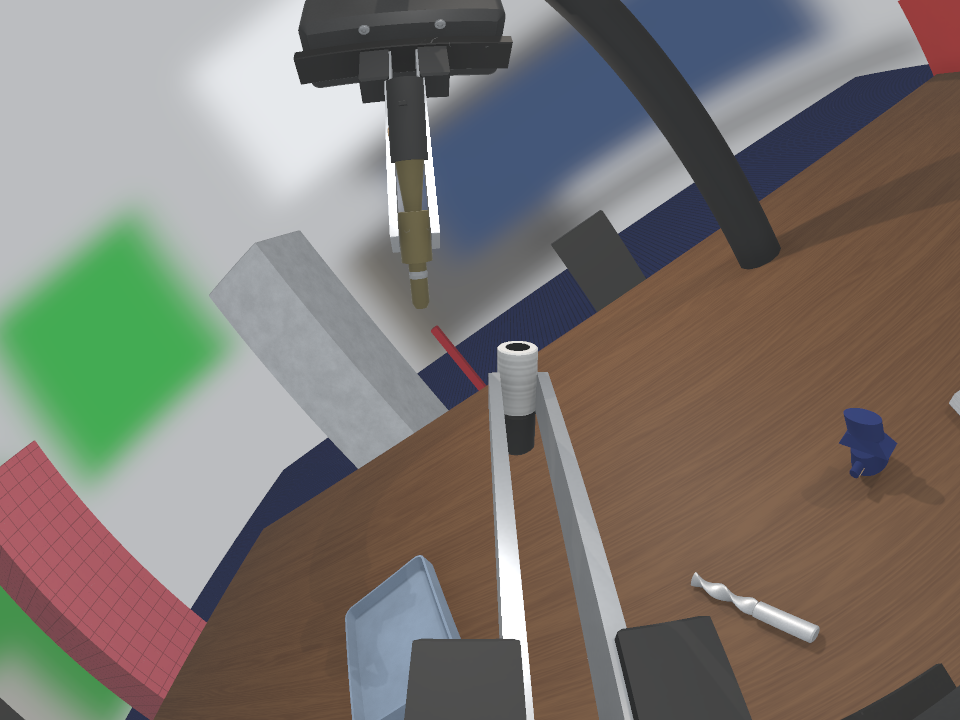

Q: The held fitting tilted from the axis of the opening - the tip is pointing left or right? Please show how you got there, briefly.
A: Tip at [421, 307]
50 mm back along its center line: [410, 169]
If it were straight, that would be at [415, 168]
The difference has a component of 5.8 px left
At about 2.88 px/mm, that's 5.8 / 2.88 = 2.0 mm
Its rear end leans asin(2.0 / 50) = 2° that way, so its tip points right
Final answer: Right

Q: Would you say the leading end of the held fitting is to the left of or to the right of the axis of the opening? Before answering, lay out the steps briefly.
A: Tip at [421, 307], opening at [517, 346]
Gap along the axis ≈ 0.2 mm
Pushed straight in, it lands at [421, 308]
Its miss has a component of 93.5 px left
Scale that way ≈ 3.16 px/mm
Offset = 93.5 / 3.16 = 29.6 mm
Final answer: Left

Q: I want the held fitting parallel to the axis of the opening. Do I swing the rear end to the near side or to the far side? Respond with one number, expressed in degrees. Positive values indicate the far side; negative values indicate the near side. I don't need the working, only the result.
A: 0

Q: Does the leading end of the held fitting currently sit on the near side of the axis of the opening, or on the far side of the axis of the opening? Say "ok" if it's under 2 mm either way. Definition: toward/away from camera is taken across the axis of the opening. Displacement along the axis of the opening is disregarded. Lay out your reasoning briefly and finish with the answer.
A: Tip at [421, 307], opening at [517, 346]
Gap along the axis ≈ 0.2 mm
Pushed straight in, it lands at [421, 308]
Its miss has a component of 40.7 px to the far side
Scale that way ≈ 0.88 px/mm
Offset = 40.7 / 0.88 = 46.2 mm
Final answer: Far side
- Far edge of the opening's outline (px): [516, 342]
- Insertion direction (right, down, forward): [0.01, 0.94, 0.35]
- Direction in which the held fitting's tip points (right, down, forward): [0.05, 0.93, 0.36]
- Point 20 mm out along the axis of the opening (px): [518, 273]
